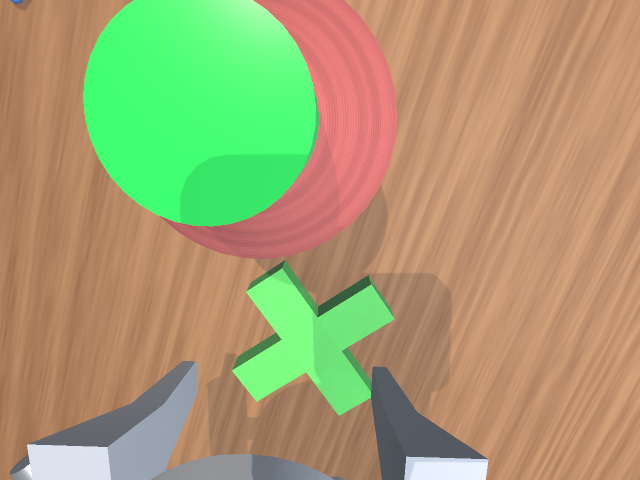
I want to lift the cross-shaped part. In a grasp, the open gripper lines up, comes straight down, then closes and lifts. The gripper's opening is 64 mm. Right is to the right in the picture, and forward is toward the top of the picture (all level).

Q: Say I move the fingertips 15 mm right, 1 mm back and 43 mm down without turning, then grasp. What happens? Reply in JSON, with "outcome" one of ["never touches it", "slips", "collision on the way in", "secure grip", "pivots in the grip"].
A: {"outcome": "secure grip"}

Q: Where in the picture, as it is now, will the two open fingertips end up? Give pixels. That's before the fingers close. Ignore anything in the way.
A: (257, 328) and (395, 332)
